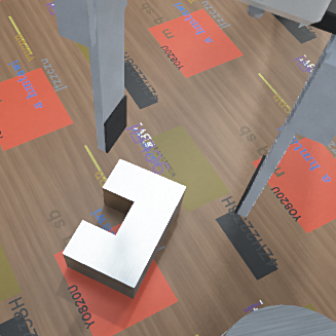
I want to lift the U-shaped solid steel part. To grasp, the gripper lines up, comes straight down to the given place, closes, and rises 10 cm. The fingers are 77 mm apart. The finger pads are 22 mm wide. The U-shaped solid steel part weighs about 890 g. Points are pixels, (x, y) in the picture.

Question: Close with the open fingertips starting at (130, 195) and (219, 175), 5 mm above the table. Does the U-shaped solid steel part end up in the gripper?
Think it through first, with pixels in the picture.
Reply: Way in: a finger hits the U-shaped solid steel part at (132, 193).
Answer: No.
